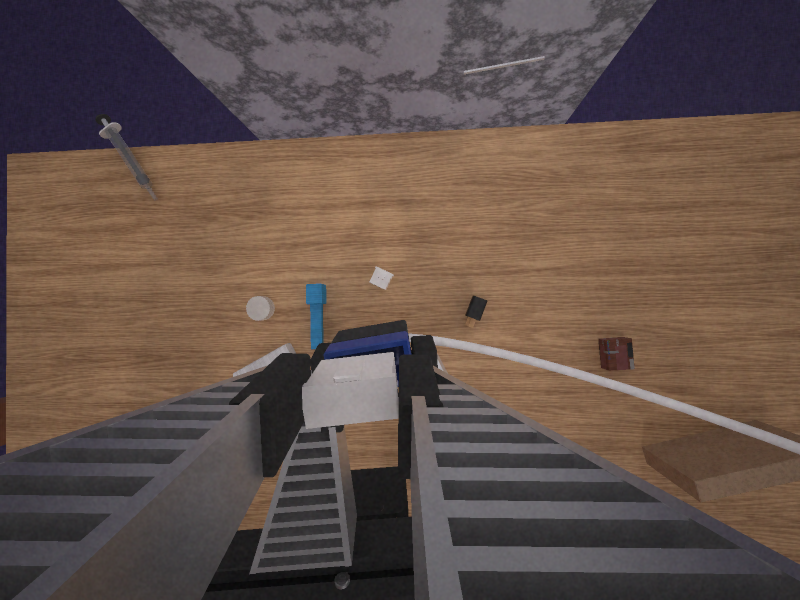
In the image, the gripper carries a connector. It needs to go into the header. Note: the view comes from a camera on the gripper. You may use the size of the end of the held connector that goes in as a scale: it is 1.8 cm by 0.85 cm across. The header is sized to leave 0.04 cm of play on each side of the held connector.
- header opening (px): x=369, y=368
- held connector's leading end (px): x=359, y=372
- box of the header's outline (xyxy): [330, 345, 408, 391]
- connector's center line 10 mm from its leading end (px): x=354, y=387
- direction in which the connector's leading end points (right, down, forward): [0.00, -0.16, 0.99]
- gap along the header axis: 2.3 mm
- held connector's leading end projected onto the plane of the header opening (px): x=360, y=368
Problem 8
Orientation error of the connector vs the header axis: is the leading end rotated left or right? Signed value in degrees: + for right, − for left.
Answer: 1
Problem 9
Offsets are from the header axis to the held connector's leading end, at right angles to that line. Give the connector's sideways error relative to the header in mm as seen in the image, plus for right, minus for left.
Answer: -2.2 mm
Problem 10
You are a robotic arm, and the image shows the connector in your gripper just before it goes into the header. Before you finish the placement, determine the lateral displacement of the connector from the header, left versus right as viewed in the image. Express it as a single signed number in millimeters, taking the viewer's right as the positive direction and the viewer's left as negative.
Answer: -2.2 mm
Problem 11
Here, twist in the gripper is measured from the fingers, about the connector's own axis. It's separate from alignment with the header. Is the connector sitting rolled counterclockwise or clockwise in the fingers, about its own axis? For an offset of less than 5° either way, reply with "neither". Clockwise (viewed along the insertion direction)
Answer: counterclockwise
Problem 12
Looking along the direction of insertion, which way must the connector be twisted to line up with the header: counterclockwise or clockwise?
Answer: counterclockwise
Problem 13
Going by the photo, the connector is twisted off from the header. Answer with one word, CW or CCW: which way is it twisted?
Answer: CW
